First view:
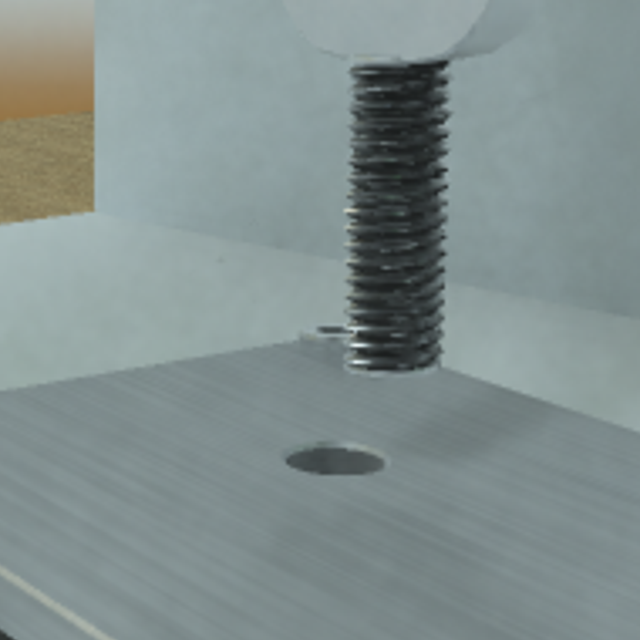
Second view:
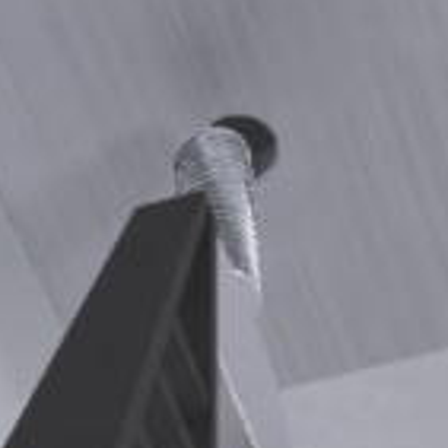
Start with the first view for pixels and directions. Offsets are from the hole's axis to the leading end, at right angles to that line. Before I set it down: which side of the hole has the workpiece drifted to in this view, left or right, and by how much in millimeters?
Right, 4.0 millimeters
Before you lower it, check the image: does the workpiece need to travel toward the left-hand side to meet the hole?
Yes
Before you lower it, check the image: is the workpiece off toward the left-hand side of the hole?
No
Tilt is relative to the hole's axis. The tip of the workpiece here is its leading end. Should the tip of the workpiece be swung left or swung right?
It should be swung left.
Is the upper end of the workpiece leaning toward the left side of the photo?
Yes
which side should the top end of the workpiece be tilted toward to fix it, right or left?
right
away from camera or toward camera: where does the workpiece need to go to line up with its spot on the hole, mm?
away from camera, 3.1 mm
